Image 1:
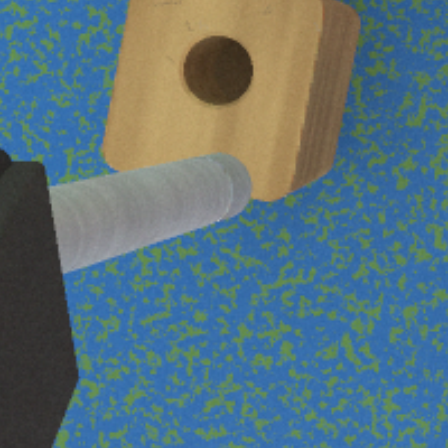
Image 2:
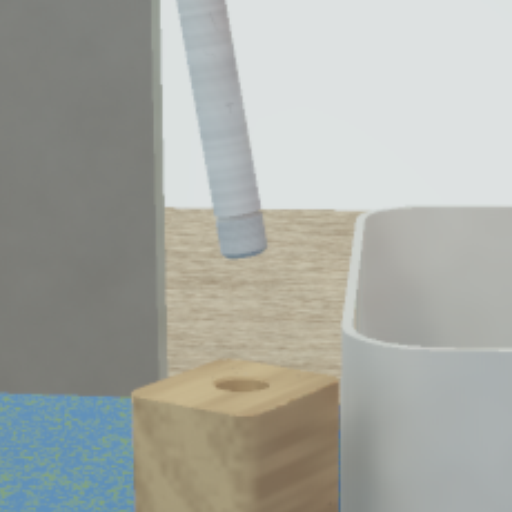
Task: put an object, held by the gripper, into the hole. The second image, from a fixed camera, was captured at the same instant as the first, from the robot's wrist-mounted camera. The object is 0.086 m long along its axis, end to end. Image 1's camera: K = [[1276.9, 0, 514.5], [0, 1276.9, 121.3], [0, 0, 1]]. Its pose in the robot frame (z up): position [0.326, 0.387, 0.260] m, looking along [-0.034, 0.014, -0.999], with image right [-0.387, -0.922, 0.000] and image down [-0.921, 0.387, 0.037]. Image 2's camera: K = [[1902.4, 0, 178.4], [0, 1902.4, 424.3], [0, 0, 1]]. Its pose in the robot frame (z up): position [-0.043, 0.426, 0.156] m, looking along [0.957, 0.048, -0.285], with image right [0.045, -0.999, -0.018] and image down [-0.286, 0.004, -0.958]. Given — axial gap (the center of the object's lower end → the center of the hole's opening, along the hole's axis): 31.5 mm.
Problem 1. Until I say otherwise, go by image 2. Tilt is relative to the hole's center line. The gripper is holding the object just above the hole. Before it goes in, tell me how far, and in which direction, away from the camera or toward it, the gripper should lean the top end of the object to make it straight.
3 degrees, toward the camera
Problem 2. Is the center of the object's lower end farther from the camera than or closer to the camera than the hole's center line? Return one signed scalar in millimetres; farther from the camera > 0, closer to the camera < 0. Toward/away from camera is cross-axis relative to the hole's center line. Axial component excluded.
-18.1
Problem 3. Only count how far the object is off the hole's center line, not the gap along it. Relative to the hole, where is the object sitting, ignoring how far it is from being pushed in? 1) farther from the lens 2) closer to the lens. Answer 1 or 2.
2
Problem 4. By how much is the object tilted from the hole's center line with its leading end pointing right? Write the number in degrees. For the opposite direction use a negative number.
9
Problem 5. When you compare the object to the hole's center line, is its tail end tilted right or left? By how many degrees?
left, 9°
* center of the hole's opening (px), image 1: (217, 70)
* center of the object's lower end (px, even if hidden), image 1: (222, 185)
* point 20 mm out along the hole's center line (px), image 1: (186, 70)
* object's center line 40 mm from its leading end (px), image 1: (80, 223)
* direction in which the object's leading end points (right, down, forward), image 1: [0.17, -0.06, 0.98]
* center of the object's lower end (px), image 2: (245, 254)
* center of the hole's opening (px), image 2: (242, 383)
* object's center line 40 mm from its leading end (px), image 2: (210, 52)
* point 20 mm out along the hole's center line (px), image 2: (241, 291)
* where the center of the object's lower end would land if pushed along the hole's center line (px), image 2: (246, 407)
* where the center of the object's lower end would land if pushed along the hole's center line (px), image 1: (266, 168)
